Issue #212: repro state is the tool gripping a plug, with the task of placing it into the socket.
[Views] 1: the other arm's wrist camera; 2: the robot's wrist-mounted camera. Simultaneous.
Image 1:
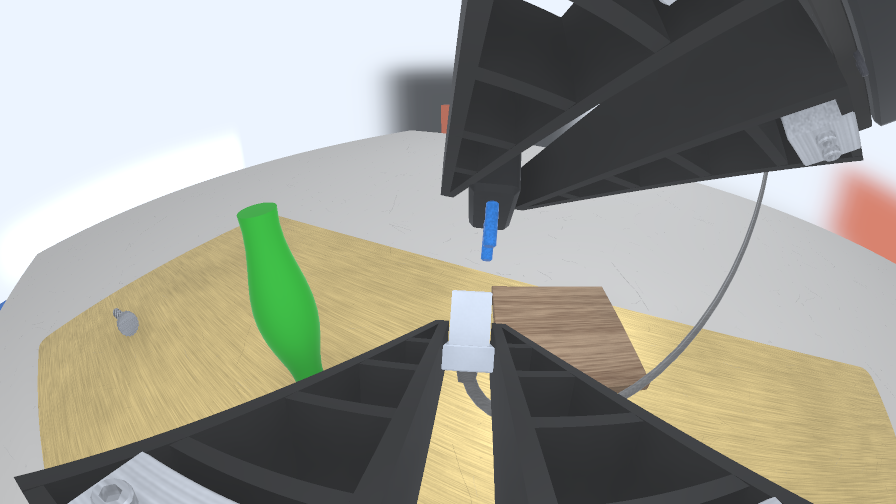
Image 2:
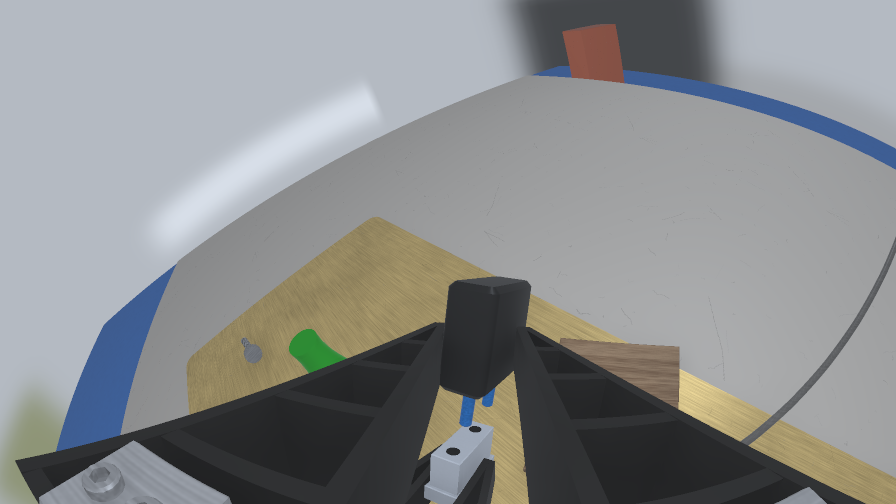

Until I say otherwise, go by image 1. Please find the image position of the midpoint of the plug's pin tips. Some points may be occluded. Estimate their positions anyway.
(487, 253)
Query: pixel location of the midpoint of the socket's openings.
(472, 295)
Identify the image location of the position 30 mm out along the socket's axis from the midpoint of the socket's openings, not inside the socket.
(476, 212)
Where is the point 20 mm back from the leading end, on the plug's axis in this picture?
(491, 201)
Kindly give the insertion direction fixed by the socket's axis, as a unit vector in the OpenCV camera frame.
[-0.07, 0.98, -0.21]
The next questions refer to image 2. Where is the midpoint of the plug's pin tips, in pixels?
(476, 414)
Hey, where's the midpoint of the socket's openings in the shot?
(464, 439)
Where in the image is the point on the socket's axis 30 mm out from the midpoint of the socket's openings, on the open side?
(470, 373)
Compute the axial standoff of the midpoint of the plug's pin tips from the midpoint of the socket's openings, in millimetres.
14.5 mm
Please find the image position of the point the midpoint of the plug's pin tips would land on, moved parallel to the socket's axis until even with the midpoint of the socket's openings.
(473, 444)
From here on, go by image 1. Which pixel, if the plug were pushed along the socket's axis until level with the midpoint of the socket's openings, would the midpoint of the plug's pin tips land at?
(485, 295)
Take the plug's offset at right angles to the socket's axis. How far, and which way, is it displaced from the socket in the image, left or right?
4.7 mm right
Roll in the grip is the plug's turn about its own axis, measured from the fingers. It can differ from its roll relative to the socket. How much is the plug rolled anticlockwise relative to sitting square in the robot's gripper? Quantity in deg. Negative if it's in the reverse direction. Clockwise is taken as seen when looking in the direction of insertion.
-23.1
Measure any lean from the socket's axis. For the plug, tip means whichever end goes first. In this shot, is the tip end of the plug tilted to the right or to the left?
It's tilted to the left.
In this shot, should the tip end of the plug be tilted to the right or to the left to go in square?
It should be tilted to the right.
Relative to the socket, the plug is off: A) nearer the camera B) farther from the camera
A
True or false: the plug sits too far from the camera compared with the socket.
False
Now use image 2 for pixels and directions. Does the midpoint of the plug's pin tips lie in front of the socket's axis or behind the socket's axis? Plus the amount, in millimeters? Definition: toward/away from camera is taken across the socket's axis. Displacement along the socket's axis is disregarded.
In front, 3.2 mm
